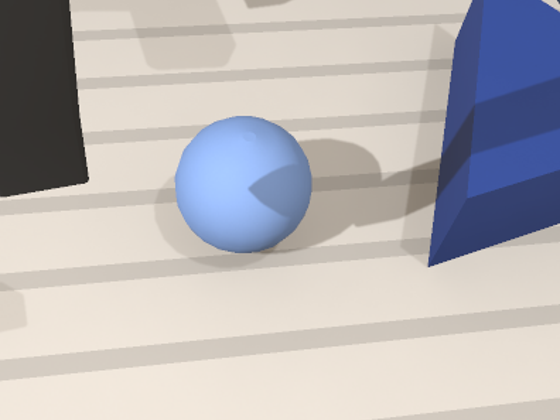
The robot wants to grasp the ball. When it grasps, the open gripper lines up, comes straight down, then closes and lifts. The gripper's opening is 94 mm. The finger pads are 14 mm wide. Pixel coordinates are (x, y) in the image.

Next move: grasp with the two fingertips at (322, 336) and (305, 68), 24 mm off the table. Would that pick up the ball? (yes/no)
no
